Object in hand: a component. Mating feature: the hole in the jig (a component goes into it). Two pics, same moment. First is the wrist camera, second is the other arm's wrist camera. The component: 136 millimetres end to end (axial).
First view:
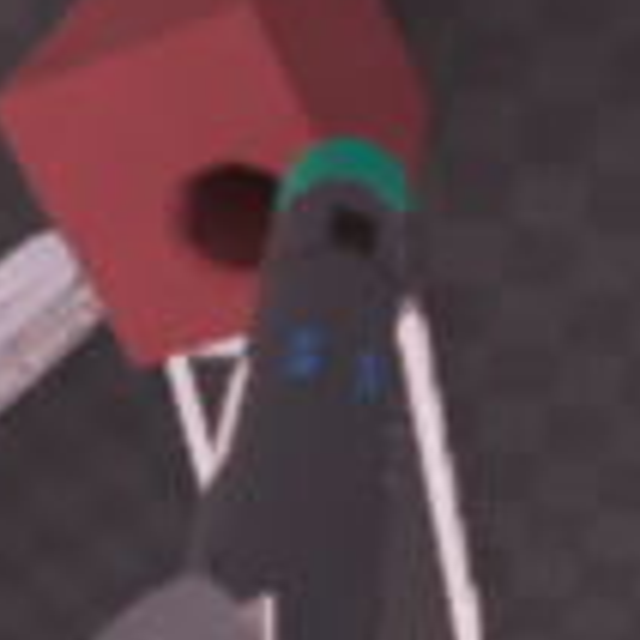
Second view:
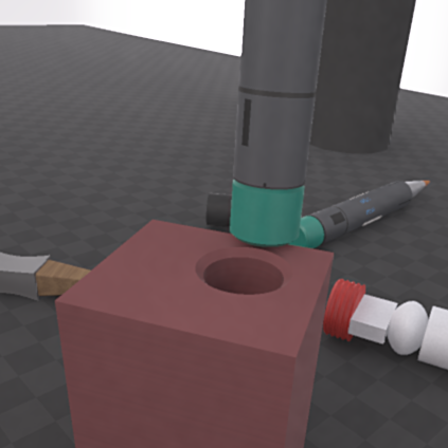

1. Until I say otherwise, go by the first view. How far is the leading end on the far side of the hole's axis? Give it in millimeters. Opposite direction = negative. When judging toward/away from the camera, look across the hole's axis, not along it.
-10.7
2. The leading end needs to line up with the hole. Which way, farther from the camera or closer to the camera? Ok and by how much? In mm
farther, 10.7 mm
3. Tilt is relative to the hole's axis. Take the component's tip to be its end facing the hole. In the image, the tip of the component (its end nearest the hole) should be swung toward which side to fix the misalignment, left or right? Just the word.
right
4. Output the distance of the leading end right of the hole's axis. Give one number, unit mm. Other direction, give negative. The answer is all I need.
11.7
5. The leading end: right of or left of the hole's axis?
right
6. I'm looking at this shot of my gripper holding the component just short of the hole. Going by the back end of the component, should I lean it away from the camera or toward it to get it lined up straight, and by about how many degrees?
Away from the camera, 4°
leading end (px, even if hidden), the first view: [344, 191]
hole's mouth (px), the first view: [239, 225]
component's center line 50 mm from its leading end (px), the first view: [314, 395]
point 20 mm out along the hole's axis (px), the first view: [207, 300]
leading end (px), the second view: [263, 235]
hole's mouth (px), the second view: [244, 268]
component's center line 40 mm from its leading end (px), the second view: [280, 54]
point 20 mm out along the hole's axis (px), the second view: [249, 179]
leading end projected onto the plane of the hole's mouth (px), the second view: [263, 238]
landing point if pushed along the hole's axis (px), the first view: [345, 188]
